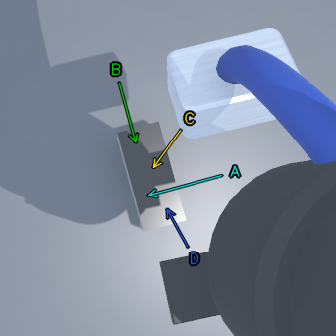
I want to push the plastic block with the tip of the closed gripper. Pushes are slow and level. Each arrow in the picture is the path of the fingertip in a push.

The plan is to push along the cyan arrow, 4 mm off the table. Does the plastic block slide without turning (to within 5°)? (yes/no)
no

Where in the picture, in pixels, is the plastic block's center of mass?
(149, 177)

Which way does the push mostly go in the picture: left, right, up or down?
left
